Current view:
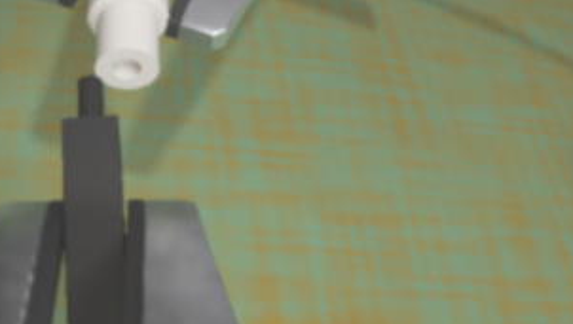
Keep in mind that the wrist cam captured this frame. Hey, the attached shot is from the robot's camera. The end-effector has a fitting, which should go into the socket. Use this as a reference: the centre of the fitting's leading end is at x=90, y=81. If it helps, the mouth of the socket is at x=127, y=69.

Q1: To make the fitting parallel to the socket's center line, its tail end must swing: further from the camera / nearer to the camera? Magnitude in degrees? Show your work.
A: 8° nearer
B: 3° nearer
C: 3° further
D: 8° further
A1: Tip at x=90, y=81
30 mm back along its center line: x=98, y=282
If it were straight, that would be at x=82, y=269
The difference has a component of 14.9 px further from the camera
At about 3.41 px/mm, that's 14.9 / 3.41 = 4.4 mm
Its tail end leans asin(4.4 / 30) = 8° that way, so its tip points nearer to the camera
=> A
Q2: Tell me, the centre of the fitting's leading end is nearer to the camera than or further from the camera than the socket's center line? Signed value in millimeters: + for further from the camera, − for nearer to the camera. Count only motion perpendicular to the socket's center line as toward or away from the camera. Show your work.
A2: Tip at x=90, y=81, socket at x=127, y=69
Gap along the axis ≈ 1.3 mm
Pushed straight in, it lands at x=90, y=74
Its miss has a component of 6.3 px further from the camera
Scale that way ≈ 4.37 px/mm
Offset = 6.3 / 4.37 = 1.4 mm
=> +1.4
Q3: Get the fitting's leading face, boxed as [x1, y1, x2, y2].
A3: [77, 74, 103, 87]
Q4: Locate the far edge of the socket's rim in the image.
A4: x=126, y=78
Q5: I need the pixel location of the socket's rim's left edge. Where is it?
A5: x=112, y=68
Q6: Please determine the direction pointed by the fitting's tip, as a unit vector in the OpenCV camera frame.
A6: [-0.06, -0.92, 0.38]
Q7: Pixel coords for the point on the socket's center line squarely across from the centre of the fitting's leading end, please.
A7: x=126, y=76
